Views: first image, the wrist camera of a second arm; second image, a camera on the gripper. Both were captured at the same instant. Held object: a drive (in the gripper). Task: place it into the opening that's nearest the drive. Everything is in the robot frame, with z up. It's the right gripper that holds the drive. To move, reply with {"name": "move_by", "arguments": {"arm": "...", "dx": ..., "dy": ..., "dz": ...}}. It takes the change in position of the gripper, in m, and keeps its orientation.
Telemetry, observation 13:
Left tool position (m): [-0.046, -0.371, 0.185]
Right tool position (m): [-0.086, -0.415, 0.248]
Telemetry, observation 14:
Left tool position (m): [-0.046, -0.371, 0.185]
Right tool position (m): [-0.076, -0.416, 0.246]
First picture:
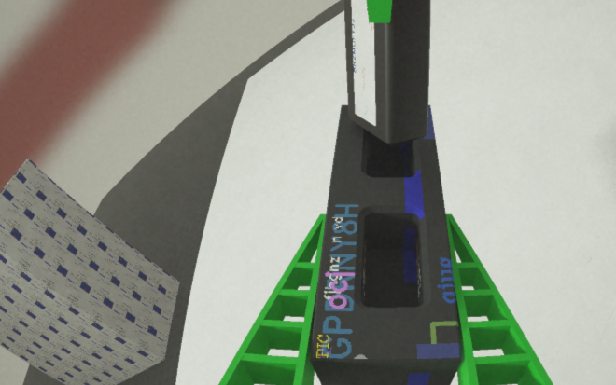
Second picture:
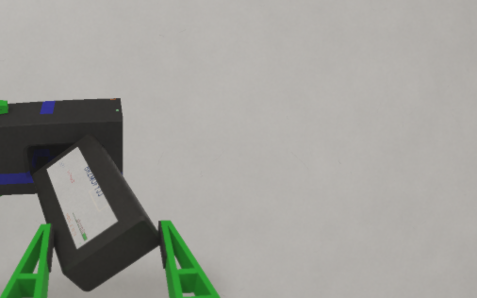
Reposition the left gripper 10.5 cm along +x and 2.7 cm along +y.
{"name": "move_by", "arguments": {"arm": "left", "dx": 0.105, "dy": 0.027, "dz": 0.000}}
